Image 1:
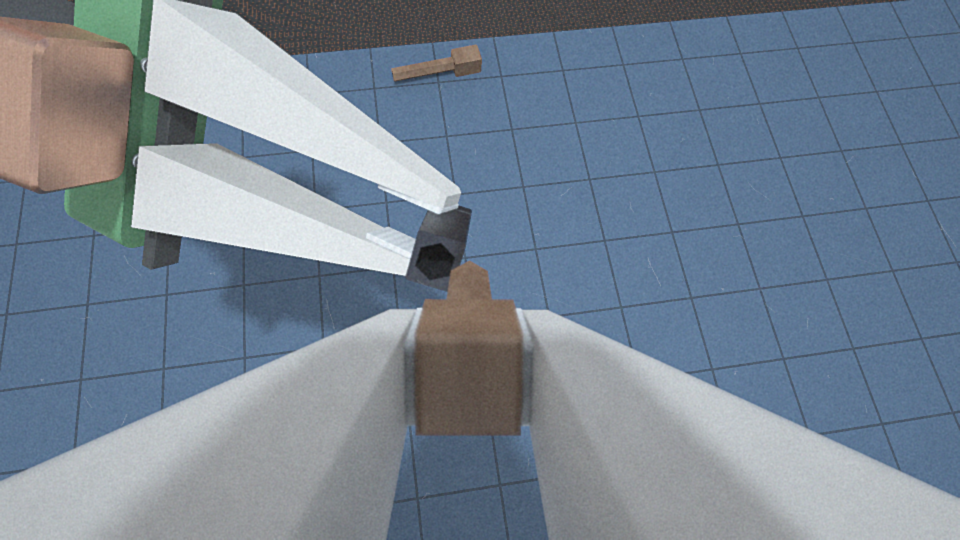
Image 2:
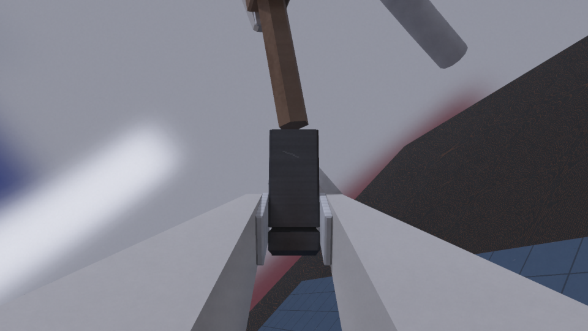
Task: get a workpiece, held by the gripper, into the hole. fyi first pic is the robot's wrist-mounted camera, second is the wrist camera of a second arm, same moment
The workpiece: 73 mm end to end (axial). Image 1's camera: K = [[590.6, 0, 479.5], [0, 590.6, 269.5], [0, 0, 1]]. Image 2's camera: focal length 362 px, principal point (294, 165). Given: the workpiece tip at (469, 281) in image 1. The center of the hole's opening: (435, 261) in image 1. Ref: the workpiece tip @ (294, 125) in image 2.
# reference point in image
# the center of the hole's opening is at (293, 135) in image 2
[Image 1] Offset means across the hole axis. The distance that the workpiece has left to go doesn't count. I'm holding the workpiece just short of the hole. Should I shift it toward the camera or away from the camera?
I should shift it toward the camera.
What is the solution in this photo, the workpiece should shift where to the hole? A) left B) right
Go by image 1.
A
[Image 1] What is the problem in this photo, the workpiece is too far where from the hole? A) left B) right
B
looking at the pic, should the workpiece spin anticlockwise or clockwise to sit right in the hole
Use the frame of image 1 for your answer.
clockwise
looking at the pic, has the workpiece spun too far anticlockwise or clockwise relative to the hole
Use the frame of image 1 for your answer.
anticlockwise
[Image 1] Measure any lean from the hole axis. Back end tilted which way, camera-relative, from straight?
Toward the camera.
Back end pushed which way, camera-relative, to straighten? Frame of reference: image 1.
Away from the camera.
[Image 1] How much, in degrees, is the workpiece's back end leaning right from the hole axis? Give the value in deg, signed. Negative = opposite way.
1
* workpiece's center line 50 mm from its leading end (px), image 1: (469, 339)
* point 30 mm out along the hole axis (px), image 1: (421, 306)
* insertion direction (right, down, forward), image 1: [0.03, -0.35, 0.93]
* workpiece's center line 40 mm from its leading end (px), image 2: (275, 25)
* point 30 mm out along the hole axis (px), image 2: (293, 50)
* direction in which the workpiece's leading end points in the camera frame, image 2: [0.17, 0.97, -0.19]
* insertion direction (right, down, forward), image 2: [0.00, 0.98, -0.19]
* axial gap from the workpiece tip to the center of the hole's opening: 6.5 mm
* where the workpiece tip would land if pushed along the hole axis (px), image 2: (294, 143)
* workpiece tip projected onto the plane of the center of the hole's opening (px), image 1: (470, 272)
